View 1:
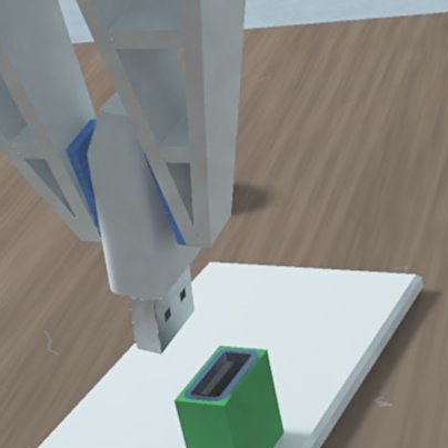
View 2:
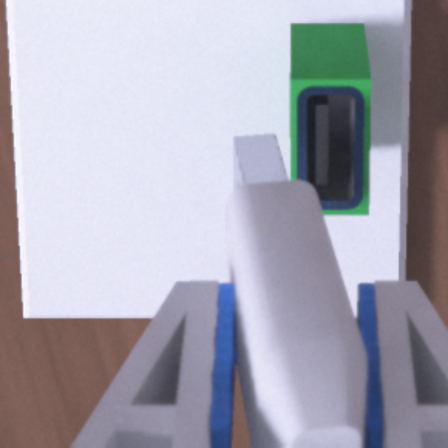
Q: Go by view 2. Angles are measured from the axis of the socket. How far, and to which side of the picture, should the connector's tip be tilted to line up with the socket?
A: 9° to the right
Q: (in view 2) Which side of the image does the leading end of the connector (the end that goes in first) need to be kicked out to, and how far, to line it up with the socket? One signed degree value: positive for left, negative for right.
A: -9°
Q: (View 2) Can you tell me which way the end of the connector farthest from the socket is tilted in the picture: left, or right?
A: Right
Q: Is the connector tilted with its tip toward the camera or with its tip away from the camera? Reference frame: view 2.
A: It's tilted 5° with its tip toward the camera.
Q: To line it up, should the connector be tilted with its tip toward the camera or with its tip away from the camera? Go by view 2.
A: Tilt it 5° with its tip away from the camera.
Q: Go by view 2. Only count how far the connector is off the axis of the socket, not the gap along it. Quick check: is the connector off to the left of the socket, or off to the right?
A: It's off to the left.
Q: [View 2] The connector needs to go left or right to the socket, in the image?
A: Right
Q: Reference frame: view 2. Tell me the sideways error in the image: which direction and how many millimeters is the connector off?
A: Left, 8.2 mm
